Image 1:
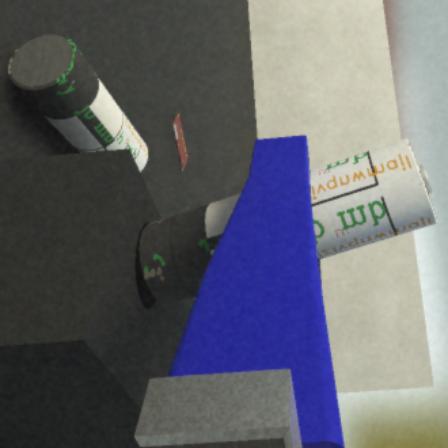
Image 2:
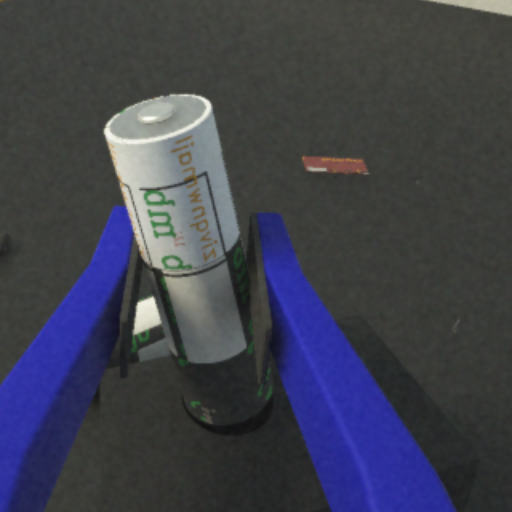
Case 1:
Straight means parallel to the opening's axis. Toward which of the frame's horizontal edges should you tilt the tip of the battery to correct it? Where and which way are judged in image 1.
Toward the top edge
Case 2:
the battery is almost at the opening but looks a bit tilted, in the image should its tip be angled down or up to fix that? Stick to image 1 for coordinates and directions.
its tip should be angled up.
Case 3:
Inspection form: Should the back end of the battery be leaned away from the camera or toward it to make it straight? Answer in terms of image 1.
The back end should be leaned 9° away from the camera.
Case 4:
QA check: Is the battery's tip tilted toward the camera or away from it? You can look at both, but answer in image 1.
The tip is tilted 9° away from the camera.
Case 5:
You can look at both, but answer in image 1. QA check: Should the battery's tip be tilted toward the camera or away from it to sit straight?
The tip should be tilted 9° toward the camera.
